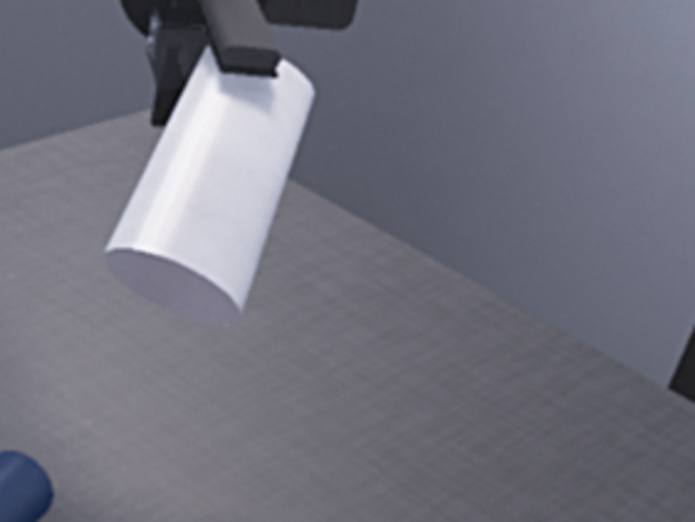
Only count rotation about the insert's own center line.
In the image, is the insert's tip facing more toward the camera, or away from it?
Toward
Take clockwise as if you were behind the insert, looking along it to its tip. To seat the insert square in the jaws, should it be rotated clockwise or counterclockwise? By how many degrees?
12.4° clockwise
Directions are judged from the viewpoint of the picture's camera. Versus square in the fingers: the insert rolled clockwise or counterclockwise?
Clockwise
